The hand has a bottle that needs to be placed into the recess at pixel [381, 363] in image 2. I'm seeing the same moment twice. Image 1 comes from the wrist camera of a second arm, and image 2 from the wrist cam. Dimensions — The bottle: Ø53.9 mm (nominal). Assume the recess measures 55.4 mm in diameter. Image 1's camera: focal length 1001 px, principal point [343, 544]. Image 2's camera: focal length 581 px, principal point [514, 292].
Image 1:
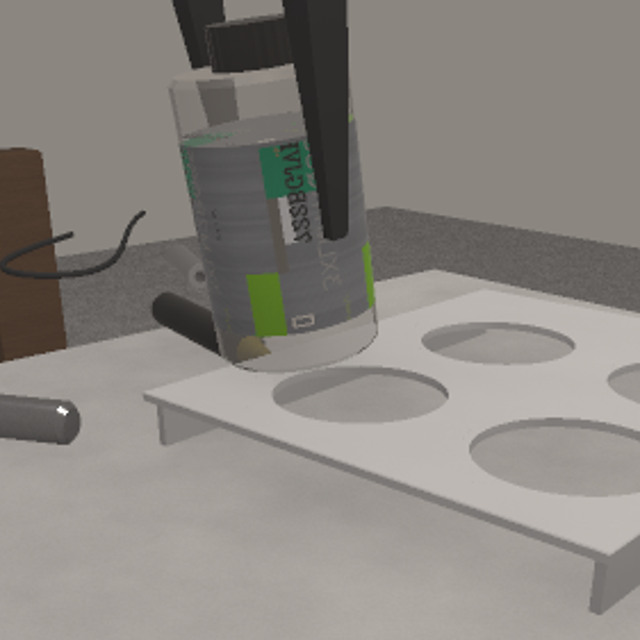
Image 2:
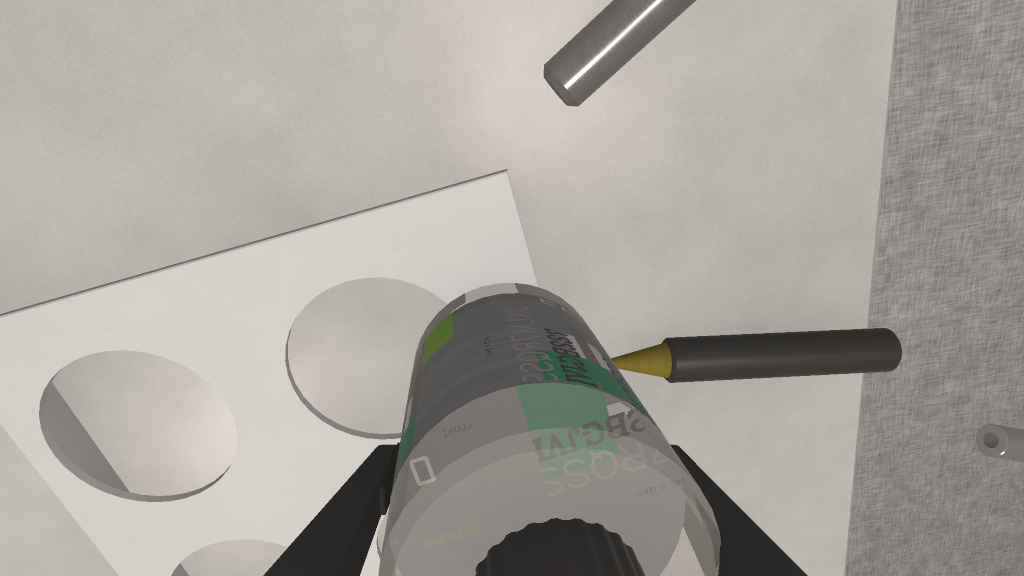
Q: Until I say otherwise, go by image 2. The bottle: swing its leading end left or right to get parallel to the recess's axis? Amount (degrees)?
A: 0.0°
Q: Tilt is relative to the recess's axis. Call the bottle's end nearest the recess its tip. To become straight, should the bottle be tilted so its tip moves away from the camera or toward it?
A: It should be tilted so its tip moves toward the camera.
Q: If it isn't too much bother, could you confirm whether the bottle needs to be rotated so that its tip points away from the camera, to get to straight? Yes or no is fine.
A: No
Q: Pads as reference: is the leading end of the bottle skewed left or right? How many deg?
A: 5.7° left
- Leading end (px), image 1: [299, 344]
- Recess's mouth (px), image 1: [360, 392]
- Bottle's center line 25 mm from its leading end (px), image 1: [288, 271]
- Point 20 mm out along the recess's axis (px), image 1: [360, 329]
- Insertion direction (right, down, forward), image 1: [0.00, 0.89, 0.46]
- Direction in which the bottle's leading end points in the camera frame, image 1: [0.12, 0.85, 0.51]
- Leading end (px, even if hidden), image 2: [506, 369]
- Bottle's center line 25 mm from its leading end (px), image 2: [515, 408]
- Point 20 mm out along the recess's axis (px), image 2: [372, 401]
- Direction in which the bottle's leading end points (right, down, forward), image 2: [-0.10, -0.27, 0.96]
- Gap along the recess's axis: 6 mm
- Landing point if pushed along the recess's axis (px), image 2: [505, 358]
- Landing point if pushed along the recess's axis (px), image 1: [300, 362]
